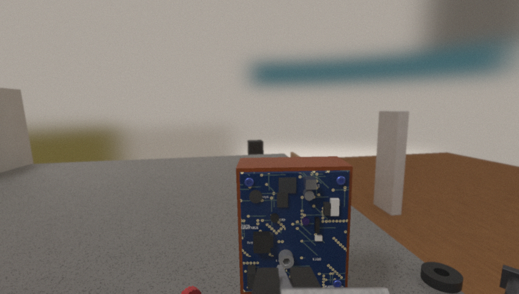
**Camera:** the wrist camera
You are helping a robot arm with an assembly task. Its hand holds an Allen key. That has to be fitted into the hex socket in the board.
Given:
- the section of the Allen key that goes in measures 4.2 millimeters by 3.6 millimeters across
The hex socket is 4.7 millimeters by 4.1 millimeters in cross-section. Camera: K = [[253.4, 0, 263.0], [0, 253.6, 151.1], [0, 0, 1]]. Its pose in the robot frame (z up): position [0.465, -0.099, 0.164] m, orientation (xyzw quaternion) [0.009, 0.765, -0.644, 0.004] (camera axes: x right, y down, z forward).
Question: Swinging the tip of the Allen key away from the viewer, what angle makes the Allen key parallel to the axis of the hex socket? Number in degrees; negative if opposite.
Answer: -29

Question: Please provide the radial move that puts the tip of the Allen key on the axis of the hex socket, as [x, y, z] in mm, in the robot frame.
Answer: [-4.4, 0.0, -1.0]

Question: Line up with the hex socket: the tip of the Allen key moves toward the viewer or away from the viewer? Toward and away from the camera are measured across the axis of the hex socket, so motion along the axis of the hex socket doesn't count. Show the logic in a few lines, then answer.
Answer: Tip at (279, 268), hex socket at (286, 261)
Gap along the axis ≈ 7.3 mm
Pushed straight in, it lands at (279, 260)
Its miss has a component of 2.4 px toward the viewer
Scale that way ≈ 1.56 px/mm
Offset = 2.4 / 1.56 = 1.5 mm
=> away

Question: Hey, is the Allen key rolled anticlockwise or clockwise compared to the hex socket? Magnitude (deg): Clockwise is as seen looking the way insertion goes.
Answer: Unclear from this view: somewhere between 25° clockwise and 11° anticlockwise. A closer look or another angle would help.

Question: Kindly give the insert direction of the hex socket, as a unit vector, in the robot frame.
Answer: [0.00, -1.00, 0.00]

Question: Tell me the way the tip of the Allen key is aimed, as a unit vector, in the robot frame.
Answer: [-0.03, -0.87, -0.49]

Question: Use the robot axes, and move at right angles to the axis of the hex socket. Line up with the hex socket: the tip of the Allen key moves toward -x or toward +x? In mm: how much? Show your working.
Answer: Move to the right ≈ 4.3 mm, along [-0.99, 0.00, 0.12]
Move away from the viewer ≈ 1.6 mm, along [-0.12, 0.00, -0.99]
x: 4.3 × -0.99 + 1.6 × -0.12 = -4.4 mm
=> 4.4 mm -x
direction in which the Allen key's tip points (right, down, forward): [0.03, 0.33, 0.94]
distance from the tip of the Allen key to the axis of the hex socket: 4.5 mm
